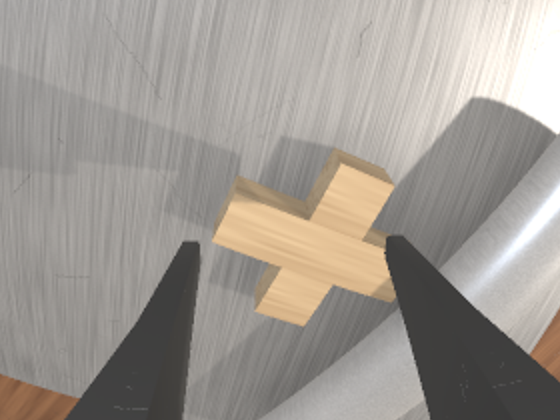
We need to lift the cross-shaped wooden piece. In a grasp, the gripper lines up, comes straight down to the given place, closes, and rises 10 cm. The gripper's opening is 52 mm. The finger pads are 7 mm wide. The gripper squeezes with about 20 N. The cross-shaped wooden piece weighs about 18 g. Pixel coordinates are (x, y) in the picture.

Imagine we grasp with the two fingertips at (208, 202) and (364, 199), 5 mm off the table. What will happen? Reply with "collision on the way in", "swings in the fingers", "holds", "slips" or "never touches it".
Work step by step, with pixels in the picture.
Way in: a finger hits the cross-shaped wooden piece at (379, 211).
Answer: collision on the way in
